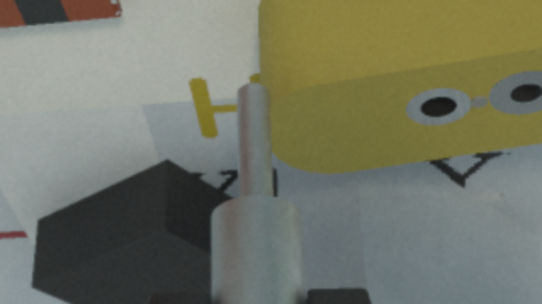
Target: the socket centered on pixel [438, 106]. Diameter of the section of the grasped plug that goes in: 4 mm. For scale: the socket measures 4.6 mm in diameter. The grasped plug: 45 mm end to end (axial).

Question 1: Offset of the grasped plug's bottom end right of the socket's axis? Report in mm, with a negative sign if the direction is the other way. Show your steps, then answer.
Tip at (253, 89), socket at (438, 106)
Gap along the axis ≈ 0.2 mm
Pushed straight in, it lands at (253, 88)
Its miss has a component of 183.5 px left
Scale that way ≈ 8.06 px/mm
Offset = 183.5 / 8.06 = 22.8 mm
Answer: -22.8

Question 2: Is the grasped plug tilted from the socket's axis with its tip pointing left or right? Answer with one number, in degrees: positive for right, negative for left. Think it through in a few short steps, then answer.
Tip at (253, 89)
20 mm back along its center line: (257, 233)
If it were straight, that would be at (256, 233)
The difference has a component of 0.4 px right
At about 8.83 px/mm, that's 0.4 / 8.83 = 0.0 mm
Its back end leans asin(0.0 / 20) = 0° that way
Answer: 0

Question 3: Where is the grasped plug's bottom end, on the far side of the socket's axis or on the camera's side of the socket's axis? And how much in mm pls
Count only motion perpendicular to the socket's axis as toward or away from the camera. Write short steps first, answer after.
Tip at (253, 89), socket at (438, 106)
Gap along the axis ≈ 0.2 mm
Pushed straight in, it lands at (253, 88)
Its miss has a component of 33.6 px towards the camera
Scale that way ≈ 4.6 px/mm
Offset = 33.6 / 4.6 = 7.3 mm
Answer: 7.3 mm to the camera's side
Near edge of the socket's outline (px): (439, 96)
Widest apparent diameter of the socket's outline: 37 px
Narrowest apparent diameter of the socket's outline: 20 px
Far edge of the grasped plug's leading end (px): (254, 95)
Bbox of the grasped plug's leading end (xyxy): [241, 82, 264, 95]
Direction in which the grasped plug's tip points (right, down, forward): [-0.03, -0.85, 0.53]
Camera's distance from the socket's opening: 14.4 cm
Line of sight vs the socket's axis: 56°
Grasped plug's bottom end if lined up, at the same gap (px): (438, 107)
